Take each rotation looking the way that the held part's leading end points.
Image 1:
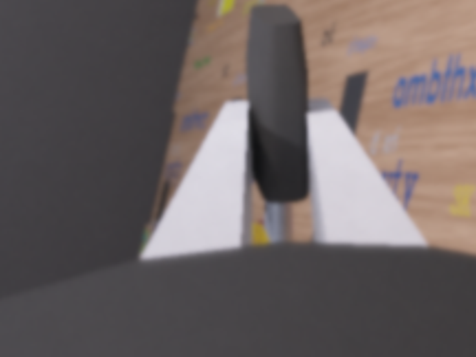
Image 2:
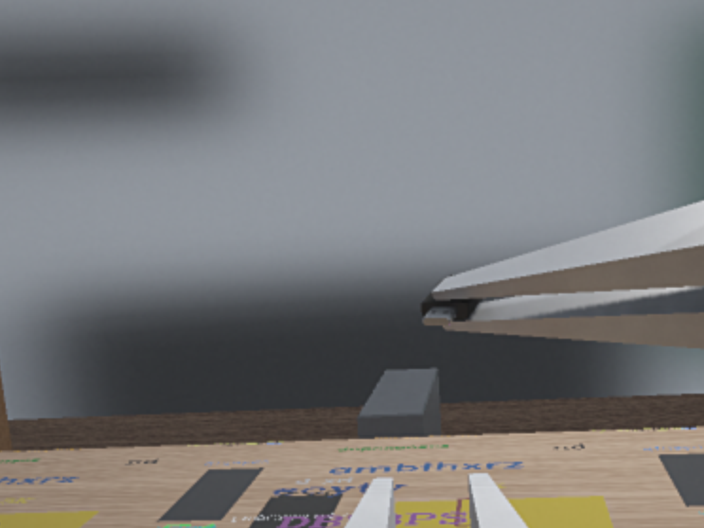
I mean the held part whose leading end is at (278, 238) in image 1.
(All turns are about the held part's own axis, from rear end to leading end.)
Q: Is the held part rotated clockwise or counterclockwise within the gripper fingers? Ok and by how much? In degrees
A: counterclockwise, 8.6 degrees
